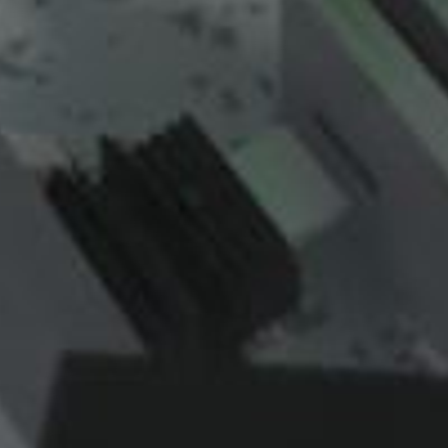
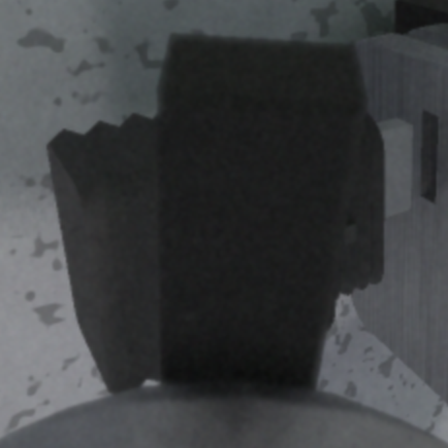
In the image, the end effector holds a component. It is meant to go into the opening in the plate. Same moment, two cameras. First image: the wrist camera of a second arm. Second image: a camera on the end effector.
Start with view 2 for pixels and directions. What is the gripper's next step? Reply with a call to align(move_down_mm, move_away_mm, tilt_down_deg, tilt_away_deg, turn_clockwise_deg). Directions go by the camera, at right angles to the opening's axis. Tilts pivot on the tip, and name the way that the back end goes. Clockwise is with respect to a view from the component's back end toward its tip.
align(0.3, 0.2, 0, 0, 0)
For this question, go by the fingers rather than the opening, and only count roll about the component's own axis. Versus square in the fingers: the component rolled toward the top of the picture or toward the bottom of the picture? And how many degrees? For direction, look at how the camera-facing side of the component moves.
Up, 15 degrees
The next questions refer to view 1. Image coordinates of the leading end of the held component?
[315, 168]
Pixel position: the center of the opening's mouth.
[345, 151]
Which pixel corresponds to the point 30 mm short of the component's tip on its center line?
[163, 263]
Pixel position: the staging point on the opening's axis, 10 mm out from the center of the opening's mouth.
[295, 182]
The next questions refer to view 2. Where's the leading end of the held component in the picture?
[405, 163]
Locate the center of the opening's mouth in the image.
[429, 157]
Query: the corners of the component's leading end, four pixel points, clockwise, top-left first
[400, 119], [412, 125], [411, 206], [399, 198]
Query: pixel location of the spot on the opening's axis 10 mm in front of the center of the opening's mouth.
[388, 170]
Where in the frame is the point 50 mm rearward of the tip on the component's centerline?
[160, 240]
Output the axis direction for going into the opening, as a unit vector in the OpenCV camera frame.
[0.87, -0.20, 0.44]
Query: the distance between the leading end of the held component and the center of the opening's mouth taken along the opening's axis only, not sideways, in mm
5.8 mm
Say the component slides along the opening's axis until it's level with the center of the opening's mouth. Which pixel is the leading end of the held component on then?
[429, 156]
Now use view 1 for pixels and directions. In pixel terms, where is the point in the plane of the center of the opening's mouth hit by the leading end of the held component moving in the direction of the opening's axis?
[344, 150]
